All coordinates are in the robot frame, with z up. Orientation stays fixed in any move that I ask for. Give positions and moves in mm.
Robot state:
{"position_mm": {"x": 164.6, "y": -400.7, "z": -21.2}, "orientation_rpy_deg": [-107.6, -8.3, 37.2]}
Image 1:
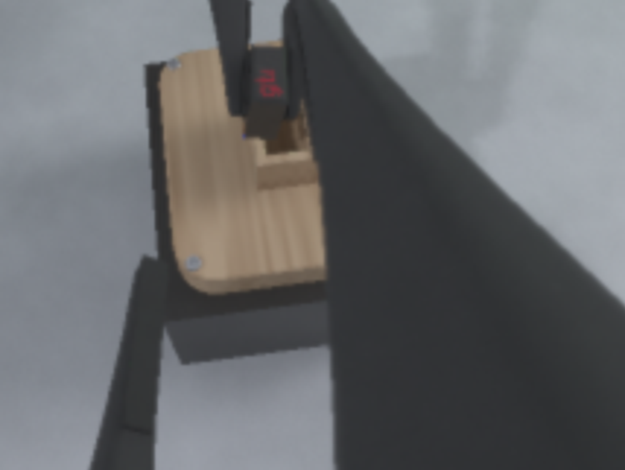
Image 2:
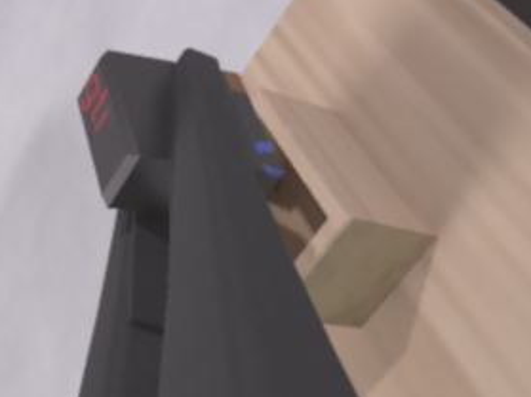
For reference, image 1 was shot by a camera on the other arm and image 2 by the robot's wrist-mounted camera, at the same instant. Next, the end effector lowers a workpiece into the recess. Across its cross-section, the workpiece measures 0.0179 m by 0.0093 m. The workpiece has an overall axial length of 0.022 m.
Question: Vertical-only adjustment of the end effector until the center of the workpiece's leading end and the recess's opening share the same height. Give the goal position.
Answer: {"x": 164.6, "y": -400.7, "z": -28.9}
